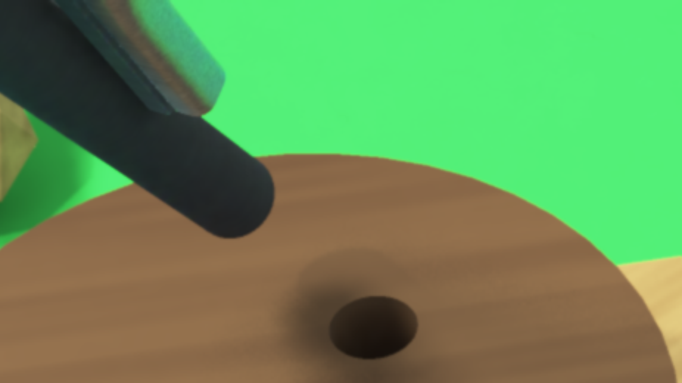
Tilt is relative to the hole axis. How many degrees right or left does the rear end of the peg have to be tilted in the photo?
17° right.

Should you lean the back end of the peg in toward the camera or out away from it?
away

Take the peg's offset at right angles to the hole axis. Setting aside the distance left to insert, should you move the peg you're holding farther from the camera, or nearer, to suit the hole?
Nearer

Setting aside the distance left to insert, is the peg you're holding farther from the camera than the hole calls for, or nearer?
Farther

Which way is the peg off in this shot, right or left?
It's off to the left.
